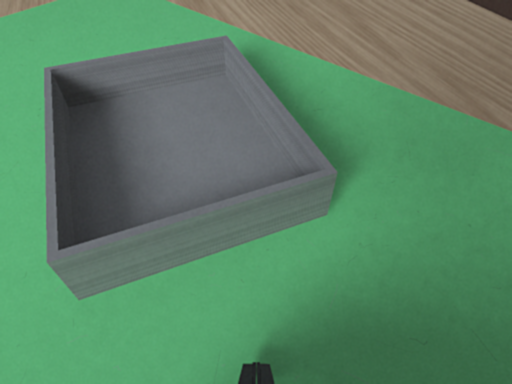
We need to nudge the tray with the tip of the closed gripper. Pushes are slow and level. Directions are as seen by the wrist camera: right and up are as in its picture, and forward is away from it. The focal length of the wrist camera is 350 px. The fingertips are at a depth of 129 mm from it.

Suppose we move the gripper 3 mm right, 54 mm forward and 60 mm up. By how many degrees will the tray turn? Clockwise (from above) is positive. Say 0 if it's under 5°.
-8

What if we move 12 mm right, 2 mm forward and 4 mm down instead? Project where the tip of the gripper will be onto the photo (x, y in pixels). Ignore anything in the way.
[287, 378]

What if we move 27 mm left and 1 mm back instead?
[182, 372]
